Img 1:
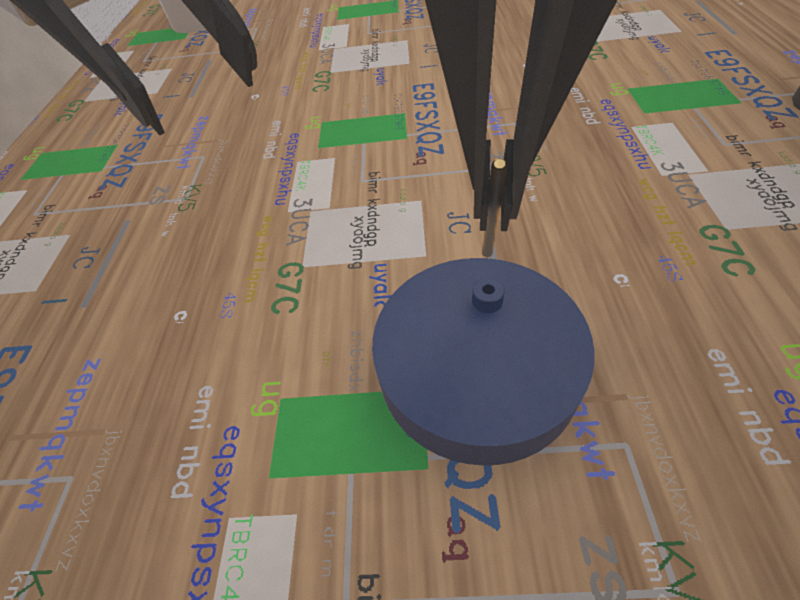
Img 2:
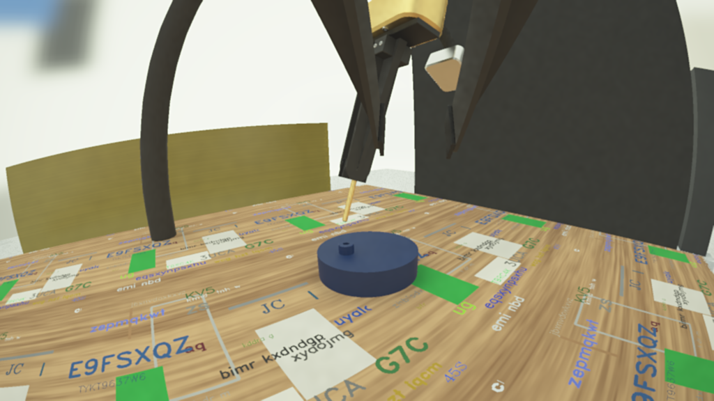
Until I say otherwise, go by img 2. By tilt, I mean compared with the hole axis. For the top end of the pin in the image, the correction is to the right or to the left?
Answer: left

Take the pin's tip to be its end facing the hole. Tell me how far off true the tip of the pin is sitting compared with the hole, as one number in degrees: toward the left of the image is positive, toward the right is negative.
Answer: 16°

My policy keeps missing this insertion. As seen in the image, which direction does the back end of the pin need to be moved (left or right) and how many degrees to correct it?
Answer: Left, 16 degrees

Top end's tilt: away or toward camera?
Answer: away

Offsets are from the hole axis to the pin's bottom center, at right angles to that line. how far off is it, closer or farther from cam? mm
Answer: closer, 2.3 mm

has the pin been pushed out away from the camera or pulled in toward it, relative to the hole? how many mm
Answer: pulled in toward the camera, 2.3 mm

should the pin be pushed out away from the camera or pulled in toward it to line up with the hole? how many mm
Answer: pushed out away from the camera, 2.3 mm
